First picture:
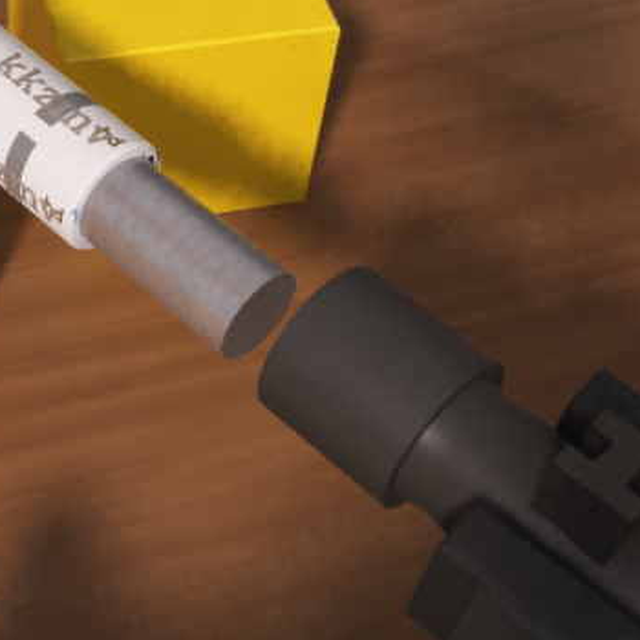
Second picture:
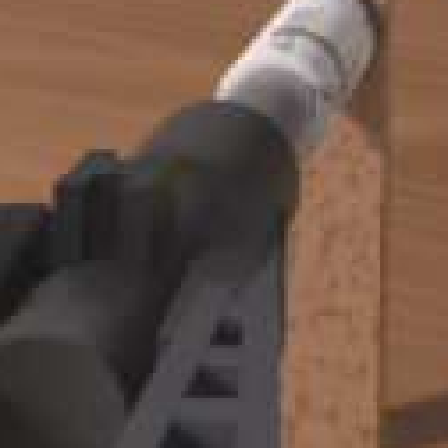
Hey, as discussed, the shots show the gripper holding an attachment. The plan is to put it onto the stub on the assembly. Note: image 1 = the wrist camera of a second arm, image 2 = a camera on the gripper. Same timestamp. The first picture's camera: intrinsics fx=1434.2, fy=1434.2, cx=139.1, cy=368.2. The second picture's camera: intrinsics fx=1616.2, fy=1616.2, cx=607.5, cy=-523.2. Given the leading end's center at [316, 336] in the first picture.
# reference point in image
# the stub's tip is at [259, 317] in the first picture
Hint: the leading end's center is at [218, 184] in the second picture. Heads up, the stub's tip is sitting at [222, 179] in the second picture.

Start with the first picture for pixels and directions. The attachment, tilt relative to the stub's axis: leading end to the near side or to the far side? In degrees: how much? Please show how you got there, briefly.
Leading end at [316, 336]
30 mm back along its center line: [518, 497]
If it were straight, that would be at [517, 499]
The difference has a component of 0.4 px to the near side
At about 1.56 px/mm, that's 0.4 / 1.56 = 0.3 mm
Its tail end leans asin(0.3 / 30) = 1° that way, so its leading end points to the far side
Answer: 1° to the far side

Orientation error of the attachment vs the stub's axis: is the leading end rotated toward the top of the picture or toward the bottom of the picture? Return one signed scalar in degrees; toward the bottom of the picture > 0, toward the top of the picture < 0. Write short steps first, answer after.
Leading end at [316, 336]
30 mm back along its center line: [518, 497]
If it were straight, that would be at [517, 499]
The difference has a component of 2.8 px toward the top of the picture
At about 9.18 px/mm, that's 2.8 / 9.18 = 0.3 mm
Its tail end leans asin(0.3 / 30) = 1° that way, so its leading end points toward the bottom of the picture
Answer: 1

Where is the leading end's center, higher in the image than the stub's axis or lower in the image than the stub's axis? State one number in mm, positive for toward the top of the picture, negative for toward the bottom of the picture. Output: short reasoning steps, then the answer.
Leading end at [316, 336], stub at [259, 317]
Gap along the axis ≈ 7.5 mm
Pushed straight on, it lands at [270, 298]
Its miss has a component of 21.2 px toward the top of the picture
Scale that way ≈ 8.32 px/mm
Offset = 21.2 / 8.32 = 2.5 mm
Answer: 2.5

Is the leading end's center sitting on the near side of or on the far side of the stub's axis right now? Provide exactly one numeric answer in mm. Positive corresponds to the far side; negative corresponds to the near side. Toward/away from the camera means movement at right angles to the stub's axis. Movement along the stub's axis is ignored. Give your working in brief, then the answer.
The first picture: leading end at [316, 336], stub at [259, 317]
The second picture: leading end at [218, 184], stub at [222, 179]
Let g be the gap along the axis, d the offset away from the first picture's camera, and s the offset downward in the first picture
s ≈ -2.6 mm
In the first picture it looks 6.6 mm out along the axis: 0.93 g + 0.37 d = 6.6
In the second picture it looks -0.1 mm across the axis (right is positive): 0.94 d - 0.35 s = -0.1
Solving: g = 7.5 mm, d = -1.1 mm
Answer: -1.1
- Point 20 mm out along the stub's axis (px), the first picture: [383, 419]
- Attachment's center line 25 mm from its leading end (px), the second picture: [153, 271]
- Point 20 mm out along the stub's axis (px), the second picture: [174, 246]
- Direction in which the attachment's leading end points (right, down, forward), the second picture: [0.03, 0.07, 1.00]
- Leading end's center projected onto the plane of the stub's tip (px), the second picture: [234, 161]
